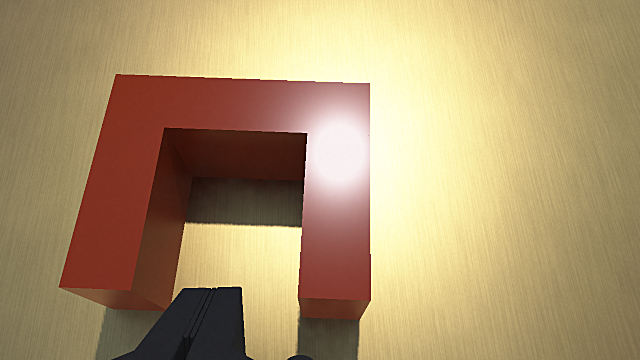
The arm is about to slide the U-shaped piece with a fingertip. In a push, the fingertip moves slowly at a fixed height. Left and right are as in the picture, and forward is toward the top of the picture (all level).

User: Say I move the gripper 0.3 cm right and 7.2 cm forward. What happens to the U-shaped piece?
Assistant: It slides along with almost no turn.
